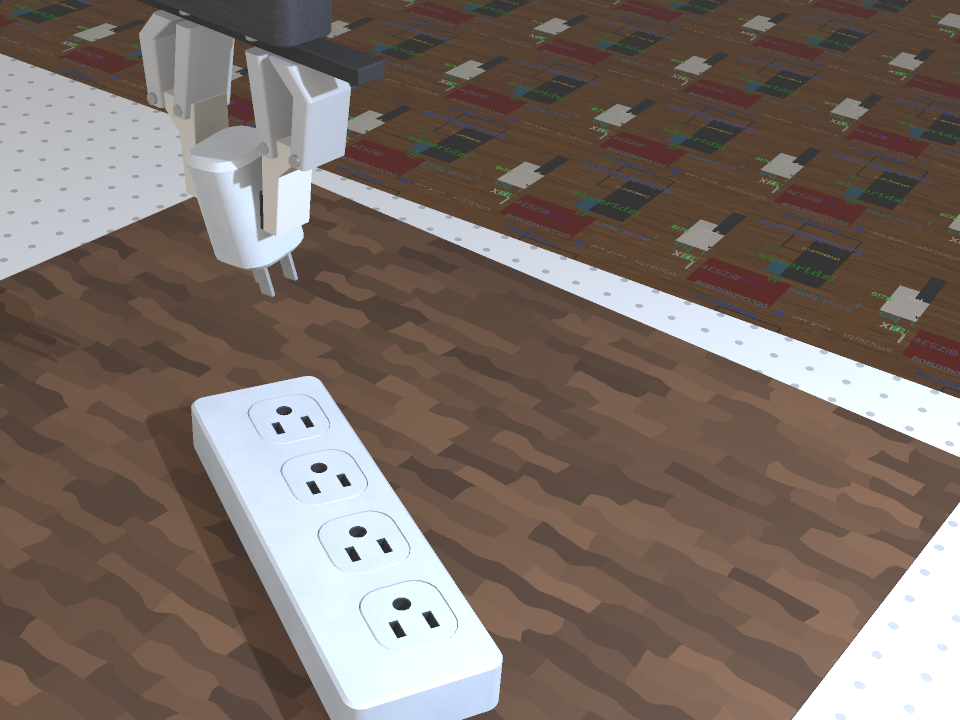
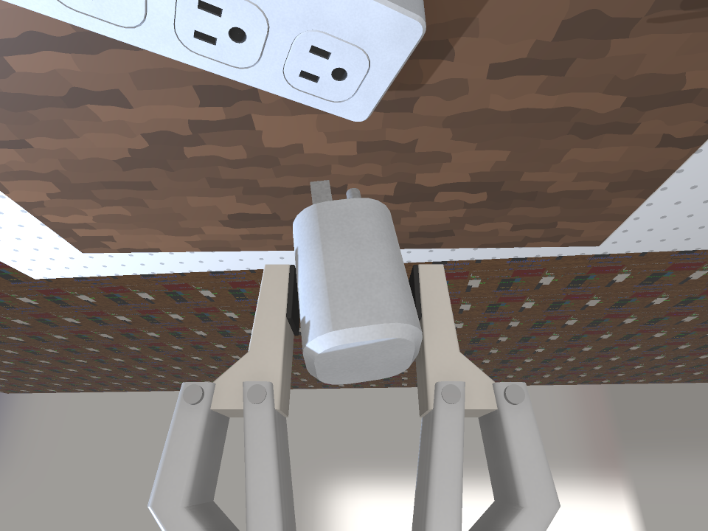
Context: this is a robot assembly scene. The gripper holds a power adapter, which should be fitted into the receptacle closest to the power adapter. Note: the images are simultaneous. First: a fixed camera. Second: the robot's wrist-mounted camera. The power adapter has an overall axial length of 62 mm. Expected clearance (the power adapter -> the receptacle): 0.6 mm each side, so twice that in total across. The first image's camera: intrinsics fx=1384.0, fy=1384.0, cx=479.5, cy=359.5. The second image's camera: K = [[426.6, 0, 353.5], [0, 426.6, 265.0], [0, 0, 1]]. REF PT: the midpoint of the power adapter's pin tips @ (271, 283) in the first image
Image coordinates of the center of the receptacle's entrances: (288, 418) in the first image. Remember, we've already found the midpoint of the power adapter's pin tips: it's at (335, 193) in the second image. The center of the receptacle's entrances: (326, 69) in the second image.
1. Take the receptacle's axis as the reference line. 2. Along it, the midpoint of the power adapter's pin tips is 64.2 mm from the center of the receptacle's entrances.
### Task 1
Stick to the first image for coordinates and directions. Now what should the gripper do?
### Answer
Tilt the power adapter's back end 13° right, pivoting on its tip. Turn it 25° clockwise, as seen from its back end. Move the power adapter 6 mm right and 2 mm towards the camera. Then slide it straight in.
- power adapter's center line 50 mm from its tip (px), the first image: (238, 172)
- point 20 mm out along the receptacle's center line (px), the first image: (288, 378)
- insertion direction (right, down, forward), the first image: [-0.06, 0.84, 0.55]
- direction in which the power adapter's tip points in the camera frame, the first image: [0.16, 0.80, 0.57]
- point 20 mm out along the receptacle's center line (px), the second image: (324, 105)
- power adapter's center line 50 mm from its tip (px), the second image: (357, 322)
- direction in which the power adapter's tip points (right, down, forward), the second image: [-0.15, -0.80, 0.58]
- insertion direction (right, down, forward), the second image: [0.00, -0.90, 0.43]
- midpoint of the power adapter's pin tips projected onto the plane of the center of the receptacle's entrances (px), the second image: (339, 63)
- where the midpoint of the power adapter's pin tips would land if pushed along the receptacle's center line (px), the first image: (274, 415)

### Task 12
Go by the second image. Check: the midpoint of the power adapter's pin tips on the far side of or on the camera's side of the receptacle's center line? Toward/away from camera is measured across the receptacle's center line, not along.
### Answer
camera's side
